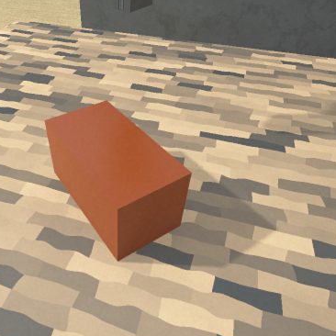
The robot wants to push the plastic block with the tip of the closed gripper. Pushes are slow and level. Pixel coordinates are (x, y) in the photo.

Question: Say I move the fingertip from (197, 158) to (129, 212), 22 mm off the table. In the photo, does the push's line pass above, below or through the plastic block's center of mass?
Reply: Below it

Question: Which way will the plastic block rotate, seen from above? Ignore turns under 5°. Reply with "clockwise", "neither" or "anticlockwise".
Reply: clockwise
